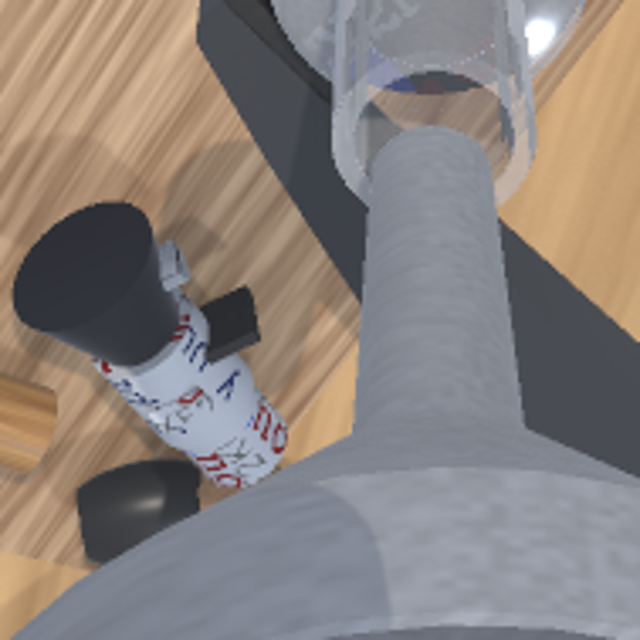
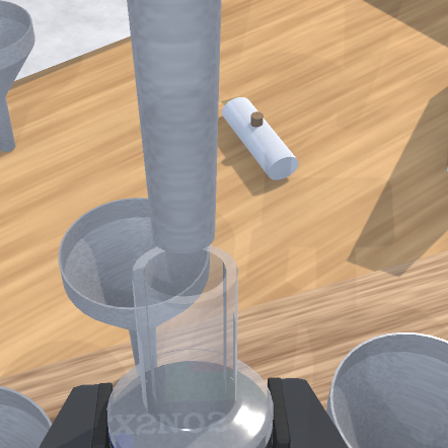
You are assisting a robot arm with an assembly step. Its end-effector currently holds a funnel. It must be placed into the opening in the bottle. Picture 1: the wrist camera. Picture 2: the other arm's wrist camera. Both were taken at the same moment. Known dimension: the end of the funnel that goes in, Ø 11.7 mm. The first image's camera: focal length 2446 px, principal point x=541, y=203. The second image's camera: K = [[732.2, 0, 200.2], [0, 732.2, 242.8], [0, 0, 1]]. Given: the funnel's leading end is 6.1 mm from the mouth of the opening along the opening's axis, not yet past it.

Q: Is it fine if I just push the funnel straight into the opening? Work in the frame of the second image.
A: Yes. It's lined up and straight, so push it straight in.
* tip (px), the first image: x=431, y=177
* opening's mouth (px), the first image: x=434, y=140
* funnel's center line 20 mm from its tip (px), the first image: x=435, y=330
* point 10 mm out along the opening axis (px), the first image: x=436, y=209
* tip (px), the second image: x=183, y=235
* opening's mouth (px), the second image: x=184, y=270
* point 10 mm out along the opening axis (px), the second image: x=182, y=215
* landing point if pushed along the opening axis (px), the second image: x=184, y=269
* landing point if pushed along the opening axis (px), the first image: x=430, y=136
